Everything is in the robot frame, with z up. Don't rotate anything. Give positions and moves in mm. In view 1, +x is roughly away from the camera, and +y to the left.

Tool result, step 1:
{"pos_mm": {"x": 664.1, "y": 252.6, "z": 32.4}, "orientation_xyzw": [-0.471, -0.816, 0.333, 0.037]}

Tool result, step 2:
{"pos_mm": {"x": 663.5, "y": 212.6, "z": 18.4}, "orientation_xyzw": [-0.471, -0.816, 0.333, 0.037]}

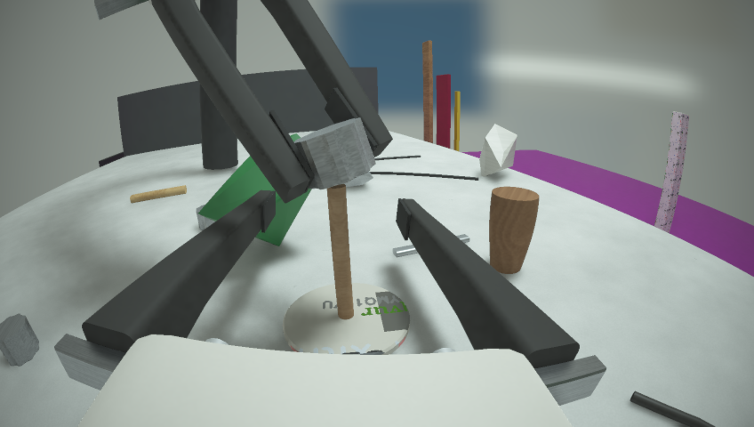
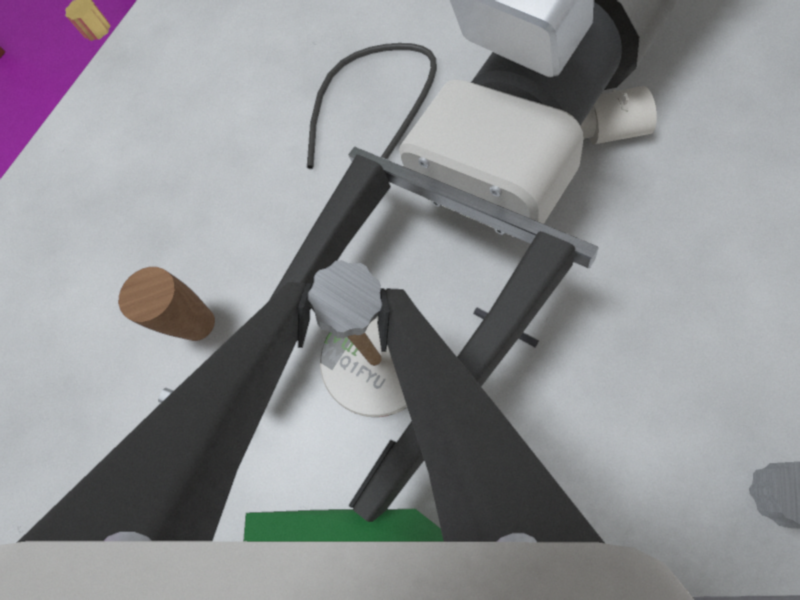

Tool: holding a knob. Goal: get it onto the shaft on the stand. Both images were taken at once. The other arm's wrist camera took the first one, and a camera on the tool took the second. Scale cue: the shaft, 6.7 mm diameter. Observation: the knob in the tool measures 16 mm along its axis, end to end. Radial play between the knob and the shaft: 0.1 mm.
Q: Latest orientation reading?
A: [-0.471, -0.816, 0.333, 0.037]
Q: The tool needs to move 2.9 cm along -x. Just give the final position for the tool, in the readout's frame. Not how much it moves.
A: {"x": 634.5, "y": 212.6, "z": 18.4}
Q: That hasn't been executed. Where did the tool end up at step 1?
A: {"x": 664.1, "y": 252.6, "z": 32.4}
